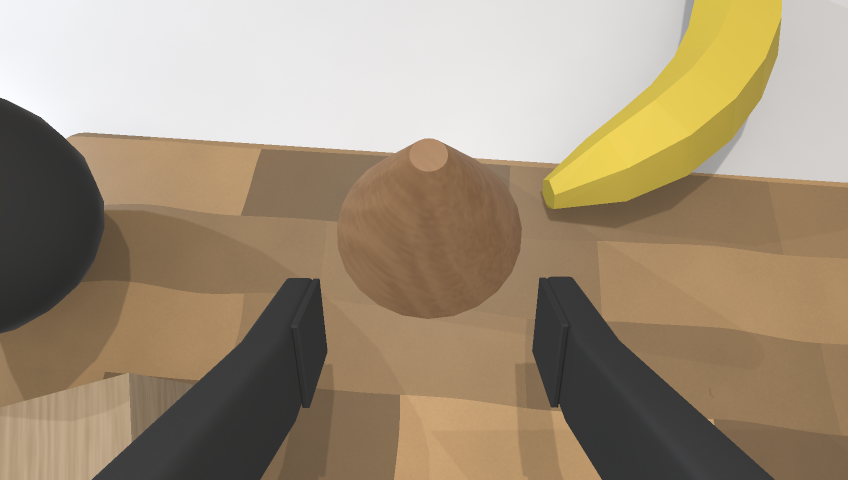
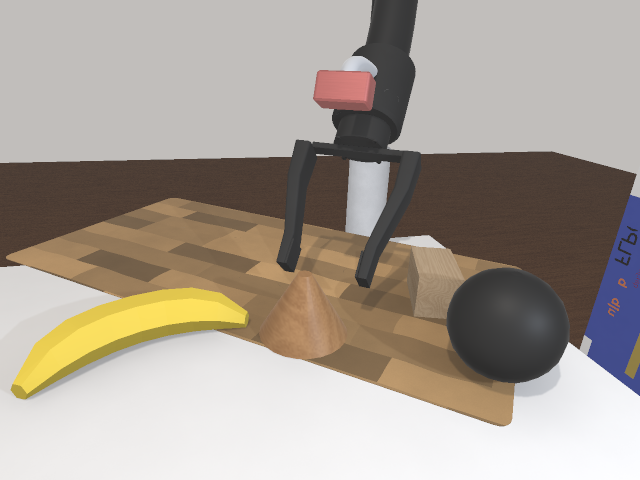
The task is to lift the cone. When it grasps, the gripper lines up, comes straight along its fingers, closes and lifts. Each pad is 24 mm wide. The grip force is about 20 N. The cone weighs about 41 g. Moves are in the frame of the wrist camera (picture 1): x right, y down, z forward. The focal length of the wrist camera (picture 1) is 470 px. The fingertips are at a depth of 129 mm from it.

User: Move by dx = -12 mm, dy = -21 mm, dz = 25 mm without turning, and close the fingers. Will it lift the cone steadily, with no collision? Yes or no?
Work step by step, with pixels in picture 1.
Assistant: Open fingertips: [303, 241] and [480, 240]
Their height above the table: 14 mm
Way in: a finger hits the cone at [484, 228].
Answer: No
